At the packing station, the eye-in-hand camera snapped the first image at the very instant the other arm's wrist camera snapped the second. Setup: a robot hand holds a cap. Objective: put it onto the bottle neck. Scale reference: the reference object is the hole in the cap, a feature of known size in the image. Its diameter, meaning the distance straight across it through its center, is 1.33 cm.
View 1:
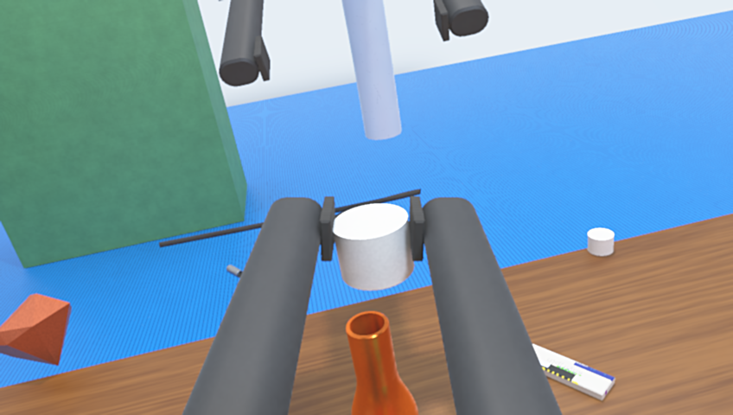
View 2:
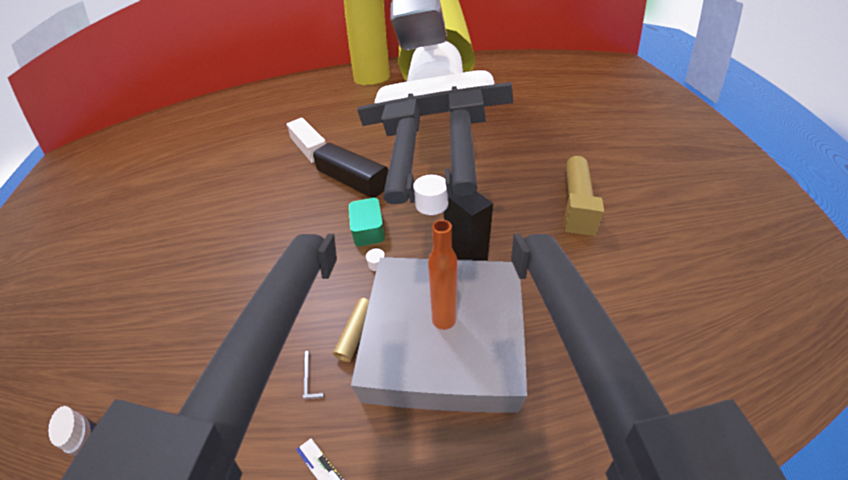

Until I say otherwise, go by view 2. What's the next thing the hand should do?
Move the cap 5 mm to the right and 1 mm toward the viewer. Then guide it straight on.
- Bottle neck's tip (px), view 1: (367, 324)
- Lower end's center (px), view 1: (378, 270)
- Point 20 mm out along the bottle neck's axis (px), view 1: (354, 258)
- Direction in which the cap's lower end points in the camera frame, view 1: [0.15, 0.90, 0.41]
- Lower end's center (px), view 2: (431, 204)
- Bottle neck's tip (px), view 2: (441, 226)
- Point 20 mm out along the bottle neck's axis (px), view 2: (440, 199)
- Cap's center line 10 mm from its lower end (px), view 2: (431, 190)
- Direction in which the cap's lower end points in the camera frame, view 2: [0.05, 0.70, 0.71]
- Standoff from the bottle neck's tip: 16 mm
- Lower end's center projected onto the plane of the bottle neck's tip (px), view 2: (432, 225)
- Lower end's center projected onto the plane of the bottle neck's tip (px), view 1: (387, 323)
